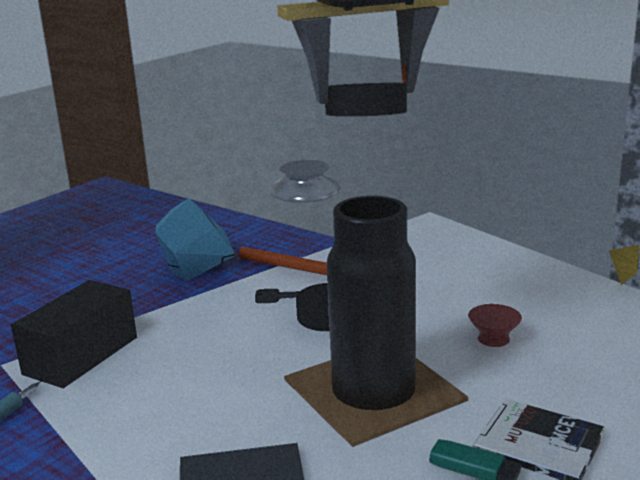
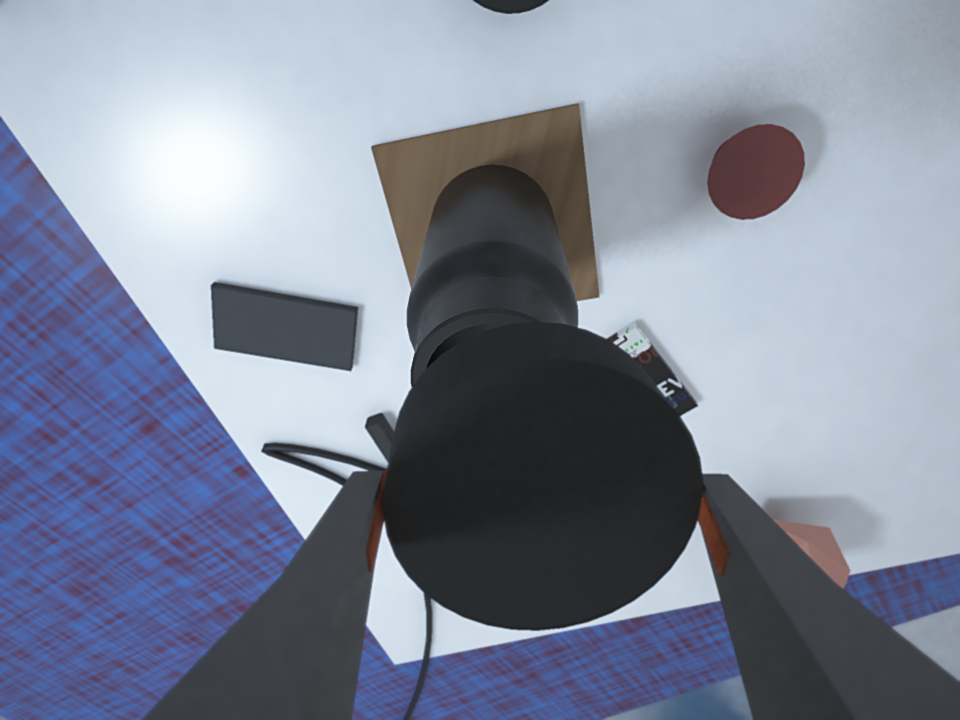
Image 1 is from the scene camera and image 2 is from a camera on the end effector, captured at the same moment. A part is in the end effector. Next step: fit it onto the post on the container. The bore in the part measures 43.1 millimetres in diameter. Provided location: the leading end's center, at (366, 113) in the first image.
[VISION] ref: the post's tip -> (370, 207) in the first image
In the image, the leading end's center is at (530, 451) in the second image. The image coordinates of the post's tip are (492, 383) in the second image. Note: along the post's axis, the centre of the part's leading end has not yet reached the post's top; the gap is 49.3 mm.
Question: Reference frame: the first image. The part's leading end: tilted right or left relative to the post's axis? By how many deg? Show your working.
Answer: Leading end at (366, 113)
10 mm back along its center line: (365, 95)
If it were straight, that would be at (365, 95)
The difference has a component of 0.1 px left
At about 1.79 px/mm, that's 0.1 / 1.79 = 0.1 mm
Its tail end leans asin(0.1 / 10) = 1° that way, so its leading end points right
=> 1° right

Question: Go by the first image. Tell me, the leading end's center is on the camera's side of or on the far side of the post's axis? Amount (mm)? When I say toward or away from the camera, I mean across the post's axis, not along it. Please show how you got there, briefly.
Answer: The first image: leading end at (366, 113), post at (370, 207)
The second image: leading end at (530, 451), post at (492, 383)
Let g be the gap along the axis, d the offset away from the first image's camera, and s the offset to the right in the first image
s ≈ -1.1 mm
In the first image it looks 53.3 mm out along the axis: 0.93 g + 0.36 d = 53.3
In the second image it looks 11.4 mm out along the axis: 0.56 g - 0.77 d + 0.31 s = 11.4
Solving: g = 49.3 mm, d = 20.6 mm
=> 20.6 mm to the far side

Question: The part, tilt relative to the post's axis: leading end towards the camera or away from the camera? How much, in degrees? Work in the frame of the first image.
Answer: 11° towards
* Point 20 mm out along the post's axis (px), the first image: (369, 174)
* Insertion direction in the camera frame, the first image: [0.04, 0.92, 0.40]
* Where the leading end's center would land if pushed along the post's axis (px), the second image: (519, 315)
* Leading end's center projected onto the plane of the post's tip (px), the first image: (367, 195)

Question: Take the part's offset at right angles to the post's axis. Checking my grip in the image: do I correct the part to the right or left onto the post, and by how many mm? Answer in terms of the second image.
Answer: Left, 7.3 mm

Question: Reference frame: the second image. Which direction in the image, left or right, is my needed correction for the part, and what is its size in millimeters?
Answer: Left, 7.3 mm
